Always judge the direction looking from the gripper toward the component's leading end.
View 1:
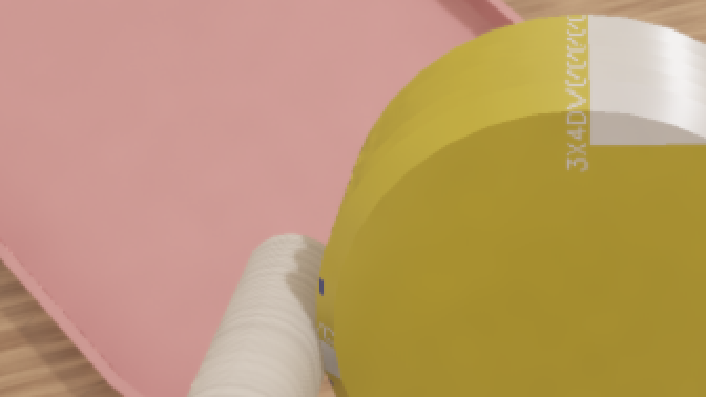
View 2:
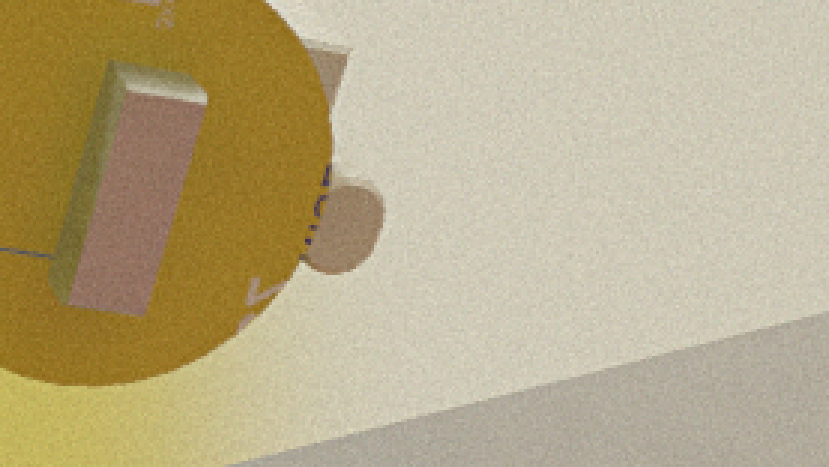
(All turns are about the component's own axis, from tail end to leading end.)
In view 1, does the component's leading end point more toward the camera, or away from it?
Away
